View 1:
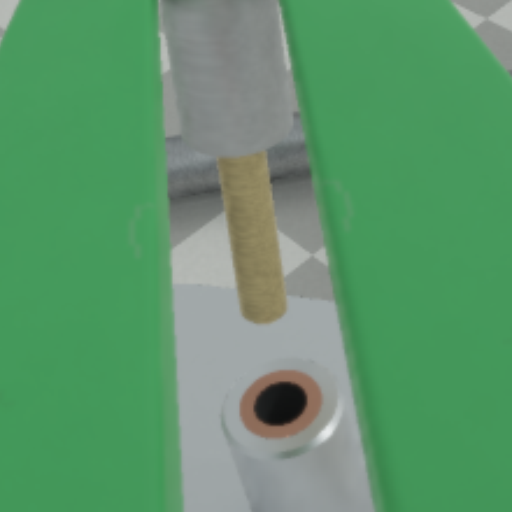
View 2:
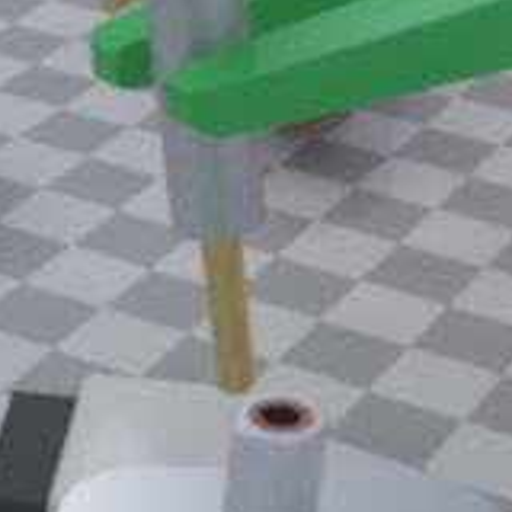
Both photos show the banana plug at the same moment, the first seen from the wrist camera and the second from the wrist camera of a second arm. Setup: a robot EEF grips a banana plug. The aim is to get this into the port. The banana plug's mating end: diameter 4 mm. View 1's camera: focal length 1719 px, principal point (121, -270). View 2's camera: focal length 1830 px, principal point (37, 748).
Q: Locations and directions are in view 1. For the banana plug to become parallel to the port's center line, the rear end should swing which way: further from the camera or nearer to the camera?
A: Nearer
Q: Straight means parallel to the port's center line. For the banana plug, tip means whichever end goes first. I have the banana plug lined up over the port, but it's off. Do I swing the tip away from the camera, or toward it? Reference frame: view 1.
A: Away from the camera.
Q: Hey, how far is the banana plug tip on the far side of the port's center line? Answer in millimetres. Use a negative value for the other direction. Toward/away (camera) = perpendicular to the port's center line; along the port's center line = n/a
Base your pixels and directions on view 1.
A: 5.4
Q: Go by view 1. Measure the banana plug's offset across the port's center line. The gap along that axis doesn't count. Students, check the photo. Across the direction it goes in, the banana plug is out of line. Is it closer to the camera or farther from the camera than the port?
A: Farther
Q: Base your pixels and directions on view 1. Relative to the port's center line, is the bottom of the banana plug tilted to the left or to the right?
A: Left
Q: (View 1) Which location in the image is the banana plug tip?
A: (264, 314)
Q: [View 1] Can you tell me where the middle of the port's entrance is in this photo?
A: (280, 403)
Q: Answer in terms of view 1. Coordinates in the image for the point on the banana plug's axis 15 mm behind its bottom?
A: (241, 158)
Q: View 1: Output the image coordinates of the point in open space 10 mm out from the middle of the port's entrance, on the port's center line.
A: (250, 314)
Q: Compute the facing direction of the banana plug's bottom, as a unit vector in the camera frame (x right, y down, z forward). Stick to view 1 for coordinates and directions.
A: [0.15, 0.94, 0.30]
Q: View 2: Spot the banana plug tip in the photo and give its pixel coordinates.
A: (236, 389)
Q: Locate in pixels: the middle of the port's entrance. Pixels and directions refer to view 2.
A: (280, 416)
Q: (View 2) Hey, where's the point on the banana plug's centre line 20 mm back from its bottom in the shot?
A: (216, 201)
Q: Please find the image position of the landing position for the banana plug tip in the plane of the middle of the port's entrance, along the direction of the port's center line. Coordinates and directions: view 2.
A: (233, 426)
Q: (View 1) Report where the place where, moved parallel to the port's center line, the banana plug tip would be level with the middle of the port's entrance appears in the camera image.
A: (277, 352)
